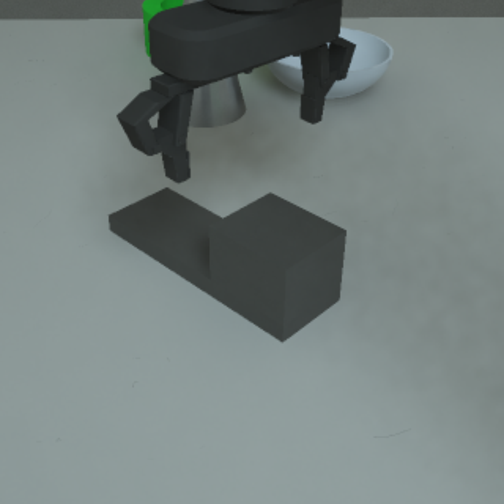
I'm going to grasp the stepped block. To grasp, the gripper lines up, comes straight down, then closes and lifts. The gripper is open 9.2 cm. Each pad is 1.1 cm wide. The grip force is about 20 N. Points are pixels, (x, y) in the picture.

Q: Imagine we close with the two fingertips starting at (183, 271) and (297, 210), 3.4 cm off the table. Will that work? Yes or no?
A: Yes
